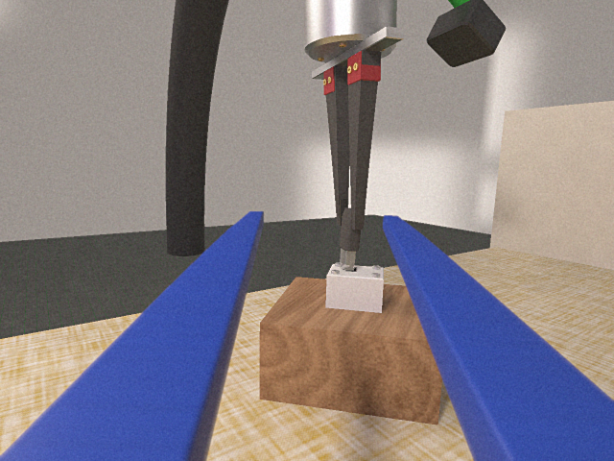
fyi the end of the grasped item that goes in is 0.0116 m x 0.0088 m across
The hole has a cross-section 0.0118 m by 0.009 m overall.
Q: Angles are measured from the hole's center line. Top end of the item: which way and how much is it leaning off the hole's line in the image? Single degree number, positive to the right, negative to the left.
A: 3°

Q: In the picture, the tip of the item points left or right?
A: left

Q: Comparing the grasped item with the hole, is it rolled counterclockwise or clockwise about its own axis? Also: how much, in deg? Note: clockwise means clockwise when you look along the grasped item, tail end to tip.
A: Hard to tell from this view: probably between 3° counterclockwise and 33° counterclockwise. A closer look or another angle would help.

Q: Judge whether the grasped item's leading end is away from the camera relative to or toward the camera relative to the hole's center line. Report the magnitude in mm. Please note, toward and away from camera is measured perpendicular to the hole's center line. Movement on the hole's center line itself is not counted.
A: Unclear from this view: probably between 12.0 mm toward and 0.0 mm. A closer look or another angle would help.

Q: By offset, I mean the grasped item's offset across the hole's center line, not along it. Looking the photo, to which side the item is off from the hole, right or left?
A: Left
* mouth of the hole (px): (351, 269)
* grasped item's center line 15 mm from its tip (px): (349, 248)
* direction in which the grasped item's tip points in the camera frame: [-0.07, 0.98, 0.18]
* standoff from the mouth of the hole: 1.8 mm
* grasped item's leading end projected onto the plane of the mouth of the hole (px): (347, 270)
